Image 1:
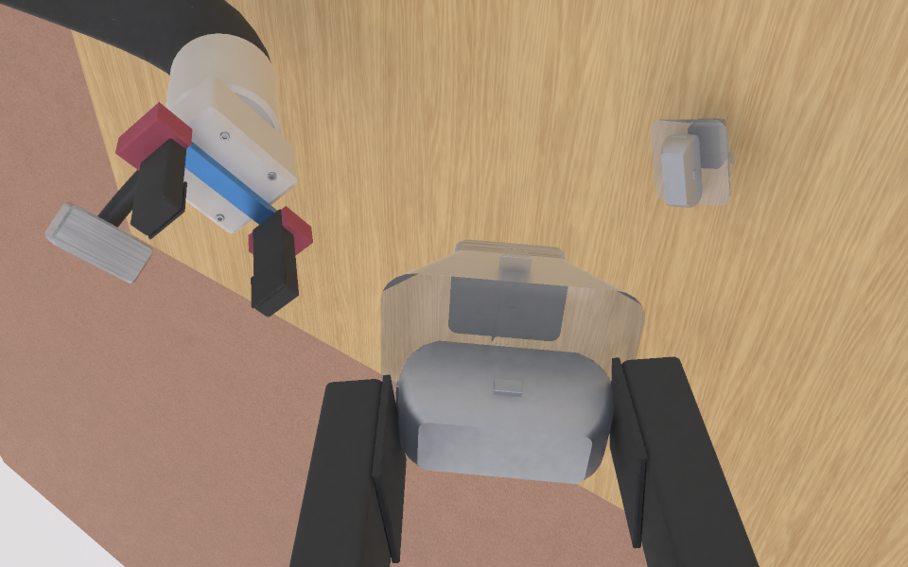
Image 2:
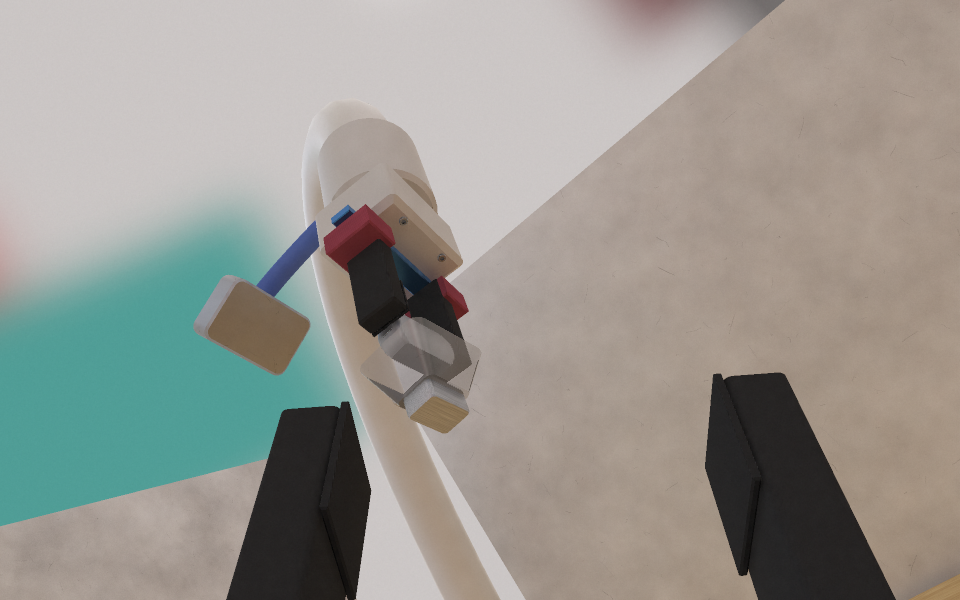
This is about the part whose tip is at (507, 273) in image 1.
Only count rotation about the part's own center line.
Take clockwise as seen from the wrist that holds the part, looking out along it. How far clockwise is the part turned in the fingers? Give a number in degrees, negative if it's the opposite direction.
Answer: 9
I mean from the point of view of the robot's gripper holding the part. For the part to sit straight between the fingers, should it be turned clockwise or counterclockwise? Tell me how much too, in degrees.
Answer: 9° counterclockwise
